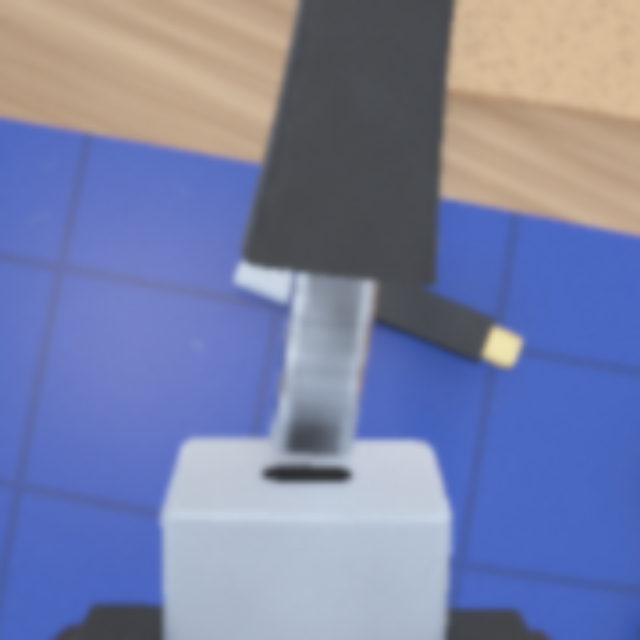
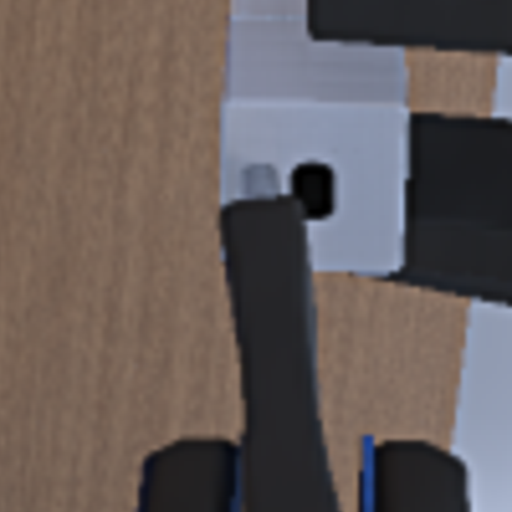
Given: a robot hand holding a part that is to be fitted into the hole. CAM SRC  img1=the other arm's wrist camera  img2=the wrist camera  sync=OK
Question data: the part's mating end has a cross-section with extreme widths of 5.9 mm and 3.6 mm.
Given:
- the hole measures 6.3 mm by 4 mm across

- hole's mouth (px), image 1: [307, 474]
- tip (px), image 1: [310, 446]
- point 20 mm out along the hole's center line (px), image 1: [311, 180]
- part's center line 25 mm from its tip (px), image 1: [361, 98]
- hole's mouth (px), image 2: [312, 191]
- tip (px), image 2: [260, 192]
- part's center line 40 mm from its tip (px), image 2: [286, 454]
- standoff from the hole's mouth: 0.5 mm
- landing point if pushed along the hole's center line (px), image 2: [260, 188]
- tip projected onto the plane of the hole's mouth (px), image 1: [310, 453]

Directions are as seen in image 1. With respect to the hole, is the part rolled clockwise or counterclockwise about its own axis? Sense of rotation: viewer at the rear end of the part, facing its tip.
counterclockwise

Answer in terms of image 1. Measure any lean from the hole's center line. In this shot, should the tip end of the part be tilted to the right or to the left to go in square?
It should be tilted to the right.

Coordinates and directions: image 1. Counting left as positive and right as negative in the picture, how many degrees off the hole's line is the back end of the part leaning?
-7°

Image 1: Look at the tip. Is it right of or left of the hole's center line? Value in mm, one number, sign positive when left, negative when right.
-0.2

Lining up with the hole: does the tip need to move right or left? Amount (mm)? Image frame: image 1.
left, 0.2 mm

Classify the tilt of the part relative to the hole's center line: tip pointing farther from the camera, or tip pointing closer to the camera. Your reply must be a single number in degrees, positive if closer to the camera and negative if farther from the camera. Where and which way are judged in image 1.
-4

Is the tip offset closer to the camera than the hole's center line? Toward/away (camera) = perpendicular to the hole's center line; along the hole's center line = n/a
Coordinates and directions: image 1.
no

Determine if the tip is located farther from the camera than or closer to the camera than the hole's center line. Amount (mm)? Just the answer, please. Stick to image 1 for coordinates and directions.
farther, 4.5 mm
